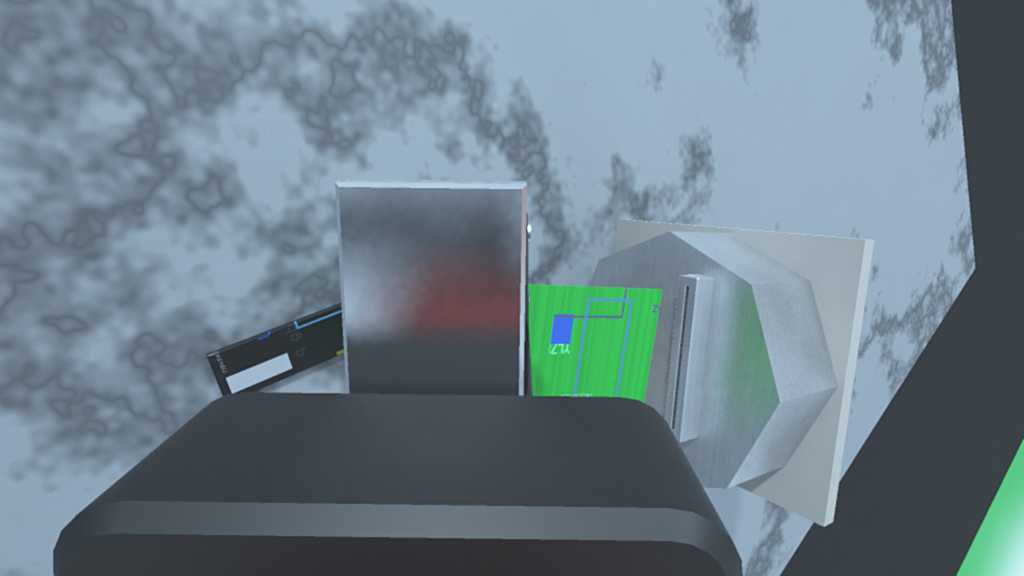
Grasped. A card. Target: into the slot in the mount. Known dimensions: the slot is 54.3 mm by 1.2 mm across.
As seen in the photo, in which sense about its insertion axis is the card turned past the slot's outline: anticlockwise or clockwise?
clockwise

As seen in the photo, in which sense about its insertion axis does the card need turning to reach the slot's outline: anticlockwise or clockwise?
anticlockwise

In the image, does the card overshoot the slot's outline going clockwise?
Yes.

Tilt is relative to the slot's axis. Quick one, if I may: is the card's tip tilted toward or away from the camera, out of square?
Toward

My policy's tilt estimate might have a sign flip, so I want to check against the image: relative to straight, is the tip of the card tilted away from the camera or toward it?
The tip is tilted toward the camera.

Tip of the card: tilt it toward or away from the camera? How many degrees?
Away, 7°

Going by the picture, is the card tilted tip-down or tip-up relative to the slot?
tip-down

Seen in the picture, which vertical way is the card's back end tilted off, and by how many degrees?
Up, 5°
